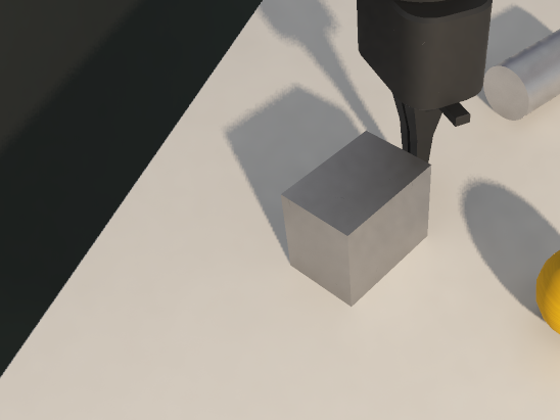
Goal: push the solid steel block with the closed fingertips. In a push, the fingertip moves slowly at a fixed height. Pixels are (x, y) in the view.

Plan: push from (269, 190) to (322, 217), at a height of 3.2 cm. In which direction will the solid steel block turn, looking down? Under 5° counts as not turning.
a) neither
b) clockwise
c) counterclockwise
c
